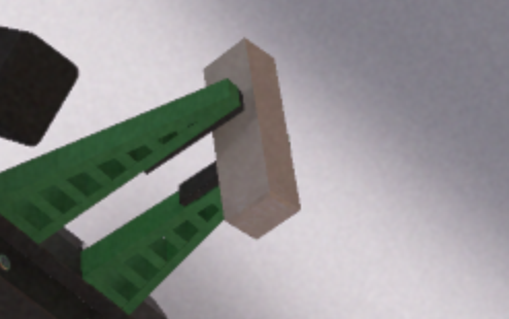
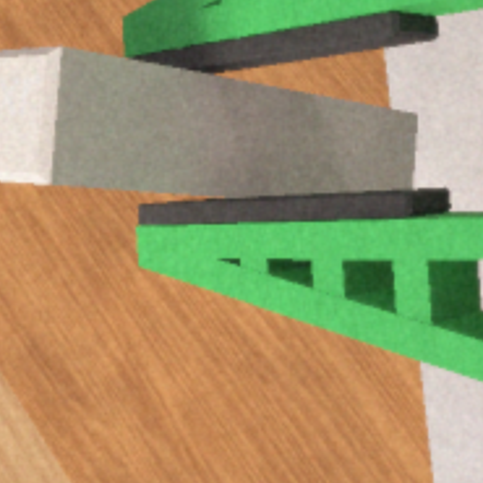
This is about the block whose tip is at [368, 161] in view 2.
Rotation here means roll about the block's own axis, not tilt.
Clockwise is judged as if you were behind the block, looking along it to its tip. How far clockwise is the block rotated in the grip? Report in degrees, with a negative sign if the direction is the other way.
5
